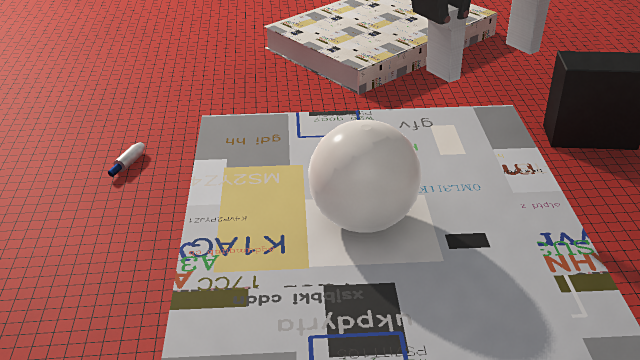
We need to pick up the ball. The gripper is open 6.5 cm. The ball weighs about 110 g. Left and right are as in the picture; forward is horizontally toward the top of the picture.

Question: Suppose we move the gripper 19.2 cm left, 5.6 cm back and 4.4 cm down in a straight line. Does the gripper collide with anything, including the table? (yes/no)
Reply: no
